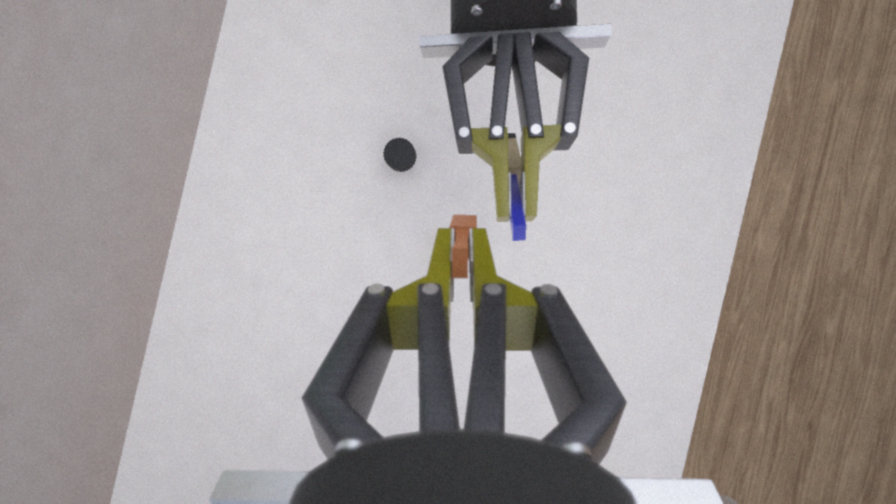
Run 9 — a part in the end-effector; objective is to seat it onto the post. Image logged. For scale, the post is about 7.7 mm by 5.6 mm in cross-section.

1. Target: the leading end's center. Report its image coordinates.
[464, 228]
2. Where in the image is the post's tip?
[519, 233]
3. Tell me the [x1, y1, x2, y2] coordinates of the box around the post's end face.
[512, 225, 526, 240]
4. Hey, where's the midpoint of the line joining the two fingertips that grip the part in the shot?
[461, 248]
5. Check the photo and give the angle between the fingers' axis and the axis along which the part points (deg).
17°
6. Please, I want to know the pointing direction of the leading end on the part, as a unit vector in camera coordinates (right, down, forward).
[0.07, -0.30, 0.95]
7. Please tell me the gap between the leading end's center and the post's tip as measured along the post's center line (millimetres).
4 mm
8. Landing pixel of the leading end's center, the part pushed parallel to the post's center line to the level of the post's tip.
[464, 224]
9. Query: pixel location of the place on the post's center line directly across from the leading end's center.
[520, 237]
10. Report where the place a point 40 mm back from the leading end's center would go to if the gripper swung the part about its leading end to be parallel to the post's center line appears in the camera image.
[460, 288]
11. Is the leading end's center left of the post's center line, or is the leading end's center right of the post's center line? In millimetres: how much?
Left, 23 mm
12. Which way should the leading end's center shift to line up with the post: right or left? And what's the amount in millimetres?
Right, 23 mm
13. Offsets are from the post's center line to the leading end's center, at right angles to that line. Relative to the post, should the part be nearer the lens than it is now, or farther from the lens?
Farther
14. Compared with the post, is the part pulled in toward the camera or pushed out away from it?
Pulled in
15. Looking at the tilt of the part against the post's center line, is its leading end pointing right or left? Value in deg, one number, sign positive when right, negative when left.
-1
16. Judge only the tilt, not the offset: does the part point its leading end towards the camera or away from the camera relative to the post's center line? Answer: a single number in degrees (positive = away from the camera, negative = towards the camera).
16
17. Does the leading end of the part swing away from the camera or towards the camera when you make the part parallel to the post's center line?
Towards
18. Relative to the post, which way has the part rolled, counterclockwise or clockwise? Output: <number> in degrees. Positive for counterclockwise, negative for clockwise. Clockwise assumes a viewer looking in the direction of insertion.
-2
